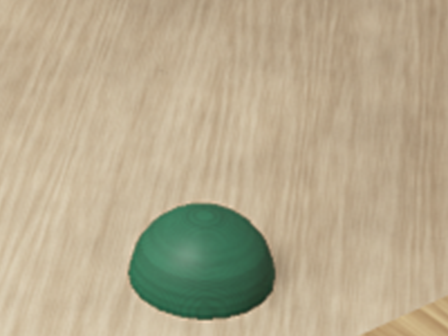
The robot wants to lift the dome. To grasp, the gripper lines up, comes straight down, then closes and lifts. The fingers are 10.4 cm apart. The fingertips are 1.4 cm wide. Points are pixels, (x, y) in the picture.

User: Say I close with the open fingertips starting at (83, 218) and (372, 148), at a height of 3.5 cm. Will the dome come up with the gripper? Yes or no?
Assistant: No
